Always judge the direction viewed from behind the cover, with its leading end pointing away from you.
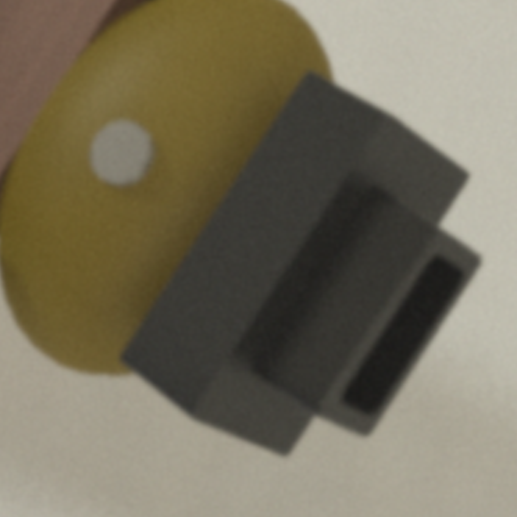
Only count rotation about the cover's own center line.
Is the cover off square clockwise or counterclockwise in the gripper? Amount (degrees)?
clockwise, 19°
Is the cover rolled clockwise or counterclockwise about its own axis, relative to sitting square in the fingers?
clockwise
